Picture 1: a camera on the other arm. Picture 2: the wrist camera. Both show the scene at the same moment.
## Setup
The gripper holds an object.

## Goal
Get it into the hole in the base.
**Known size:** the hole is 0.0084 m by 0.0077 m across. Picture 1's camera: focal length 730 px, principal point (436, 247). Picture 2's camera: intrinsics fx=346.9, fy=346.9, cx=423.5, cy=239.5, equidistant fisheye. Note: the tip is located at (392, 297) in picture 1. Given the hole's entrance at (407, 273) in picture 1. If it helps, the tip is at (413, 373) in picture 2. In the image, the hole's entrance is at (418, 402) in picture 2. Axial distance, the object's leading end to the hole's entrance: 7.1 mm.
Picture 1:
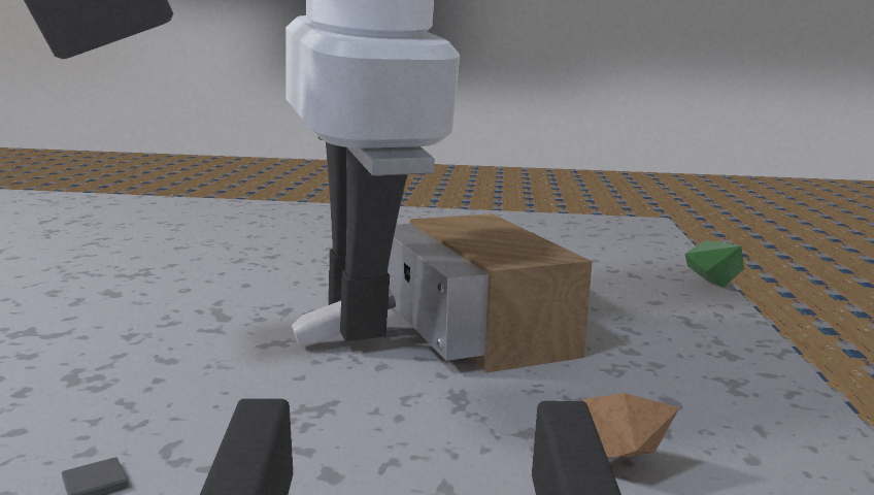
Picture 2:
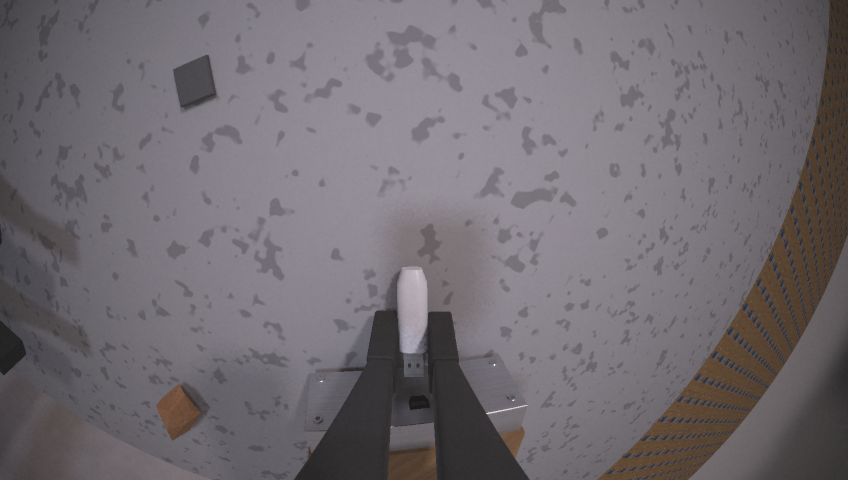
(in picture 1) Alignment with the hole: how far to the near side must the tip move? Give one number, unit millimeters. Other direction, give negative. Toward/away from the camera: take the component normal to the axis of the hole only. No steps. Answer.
+3.2
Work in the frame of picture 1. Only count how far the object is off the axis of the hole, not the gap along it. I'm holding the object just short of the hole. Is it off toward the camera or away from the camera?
It's off away from the camera.
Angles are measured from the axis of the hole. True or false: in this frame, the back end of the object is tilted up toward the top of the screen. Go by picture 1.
False
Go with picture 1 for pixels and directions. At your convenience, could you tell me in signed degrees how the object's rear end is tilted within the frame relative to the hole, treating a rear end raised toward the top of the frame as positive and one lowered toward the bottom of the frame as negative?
-15°
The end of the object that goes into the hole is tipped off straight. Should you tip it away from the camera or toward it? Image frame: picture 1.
away
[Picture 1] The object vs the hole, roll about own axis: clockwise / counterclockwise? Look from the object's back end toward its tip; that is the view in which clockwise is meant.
clockwise
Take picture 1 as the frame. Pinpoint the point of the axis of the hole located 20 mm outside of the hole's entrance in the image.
(364, 277)
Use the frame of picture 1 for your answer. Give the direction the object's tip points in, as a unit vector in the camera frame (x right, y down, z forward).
[0.90, -0.33, 0.26]
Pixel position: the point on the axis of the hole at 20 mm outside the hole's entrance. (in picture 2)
(419, 367)
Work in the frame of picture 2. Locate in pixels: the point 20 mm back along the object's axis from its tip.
(412, 330)
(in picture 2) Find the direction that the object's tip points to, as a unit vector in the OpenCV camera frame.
[0.01, 1.00, 0.09]
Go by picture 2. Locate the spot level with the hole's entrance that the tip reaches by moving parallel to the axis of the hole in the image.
(413, 384)
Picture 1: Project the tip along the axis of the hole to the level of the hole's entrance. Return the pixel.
(407, 295)
